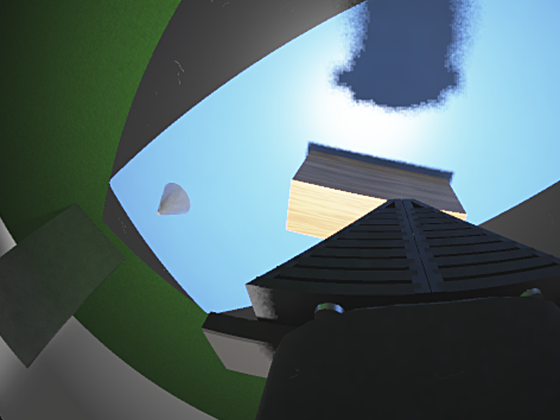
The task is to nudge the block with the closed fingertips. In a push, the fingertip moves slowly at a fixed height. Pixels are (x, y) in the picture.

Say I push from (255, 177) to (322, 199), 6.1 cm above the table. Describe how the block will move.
It slides along with almost no turn.
